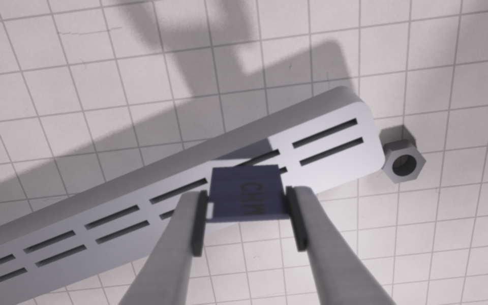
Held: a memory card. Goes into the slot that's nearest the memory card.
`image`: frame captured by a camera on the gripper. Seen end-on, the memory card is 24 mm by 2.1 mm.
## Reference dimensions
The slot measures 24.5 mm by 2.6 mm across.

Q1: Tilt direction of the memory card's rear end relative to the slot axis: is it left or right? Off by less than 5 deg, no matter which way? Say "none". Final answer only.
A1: none

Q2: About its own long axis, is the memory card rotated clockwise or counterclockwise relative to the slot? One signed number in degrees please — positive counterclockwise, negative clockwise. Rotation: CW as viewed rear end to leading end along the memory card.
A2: -21

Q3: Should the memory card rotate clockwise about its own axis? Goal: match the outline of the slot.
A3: no

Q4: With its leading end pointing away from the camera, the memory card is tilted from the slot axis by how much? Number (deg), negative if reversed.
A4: 0

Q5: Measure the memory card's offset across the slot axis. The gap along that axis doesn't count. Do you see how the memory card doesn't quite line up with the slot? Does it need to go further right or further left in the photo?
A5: It needs to go further right.

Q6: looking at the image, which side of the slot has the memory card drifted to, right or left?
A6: left
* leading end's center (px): (245, 168)
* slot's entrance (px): (248, 163)
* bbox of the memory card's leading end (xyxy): [212, 163, 278, 172]
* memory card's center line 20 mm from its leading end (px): (246, 196)
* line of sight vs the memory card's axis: 27 deg
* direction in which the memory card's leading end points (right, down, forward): [-0.02, -0.42, 0.91]
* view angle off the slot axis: 26 deg
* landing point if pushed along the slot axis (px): (245, 163)
